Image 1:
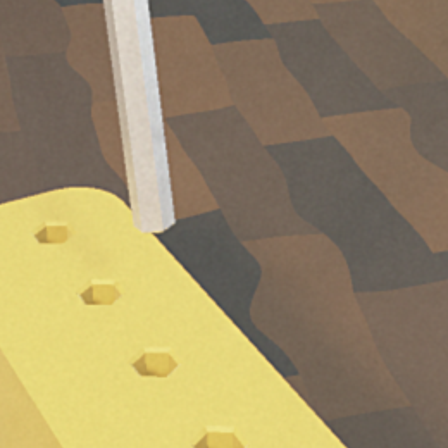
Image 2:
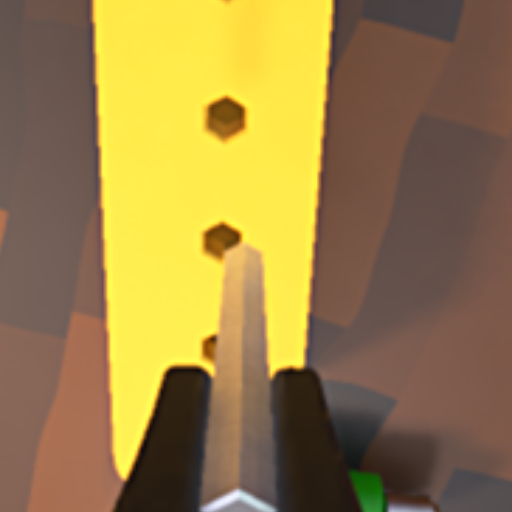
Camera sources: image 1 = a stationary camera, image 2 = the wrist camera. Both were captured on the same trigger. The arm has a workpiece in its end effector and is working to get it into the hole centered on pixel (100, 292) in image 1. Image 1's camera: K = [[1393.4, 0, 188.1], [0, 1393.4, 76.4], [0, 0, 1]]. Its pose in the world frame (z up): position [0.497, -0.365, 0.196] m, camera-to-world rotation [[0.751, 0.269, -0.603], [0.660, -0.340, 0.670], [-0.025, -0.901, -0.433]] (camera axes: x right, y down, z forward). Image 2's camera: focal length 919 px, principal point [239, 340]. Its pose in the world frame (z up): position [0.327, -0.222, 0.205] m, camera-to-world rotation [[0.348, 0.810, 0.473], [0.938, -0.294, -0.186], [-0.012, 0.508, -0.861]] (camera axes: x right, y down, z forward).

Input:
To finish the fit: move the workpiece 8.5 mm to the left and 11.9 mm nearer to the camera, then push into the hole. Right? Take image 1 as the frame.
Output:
No. That move goes the wrong way. Swing the workpiece's tail end 4° to the right and 10° nearer to the camera, pivoting on its tip. Shift the workpiece 8.5 mm to the left and 11.9 mm further from the camera. Then guide it straight in.
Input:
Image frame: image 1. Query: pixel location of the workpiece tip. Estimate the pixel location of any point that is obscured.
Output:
[154, 226]
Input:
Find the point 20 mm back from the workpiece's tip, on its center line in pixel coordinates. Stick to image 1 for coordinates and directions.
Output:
[137, 93]
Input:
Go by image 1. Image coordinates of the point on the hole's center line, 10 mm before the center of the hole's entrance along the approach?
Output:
[97, 237]
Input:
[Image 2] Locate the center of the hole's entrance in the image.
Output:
[226, 118]
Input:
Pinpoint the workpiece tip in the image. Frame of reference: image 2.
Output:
[244, 262]
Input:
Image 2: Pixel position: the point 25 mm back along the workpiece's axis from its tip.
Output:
[242, 319]
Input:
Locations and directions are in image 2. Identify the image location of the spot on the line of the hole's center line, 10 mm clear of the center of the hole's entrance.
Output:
[224, 140]
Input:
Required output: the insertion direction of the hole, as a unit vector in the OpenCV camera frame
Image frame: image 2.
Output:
[0.01, -0.51, 0.86]
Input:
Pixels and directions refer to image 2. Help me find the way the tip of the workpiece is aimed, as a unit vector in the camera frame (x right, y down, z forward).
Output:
[0.01, -0.34, 0.94]
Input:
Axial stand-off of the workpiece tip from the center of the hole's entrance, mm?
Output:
18.8 mm
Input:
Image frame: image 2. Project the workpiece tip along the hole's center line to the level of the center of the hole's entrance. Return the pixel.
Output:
[245, 209]
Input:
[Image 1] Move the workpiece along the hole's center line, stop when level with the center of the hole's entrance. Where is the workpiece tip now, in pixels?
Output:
[159, 334]
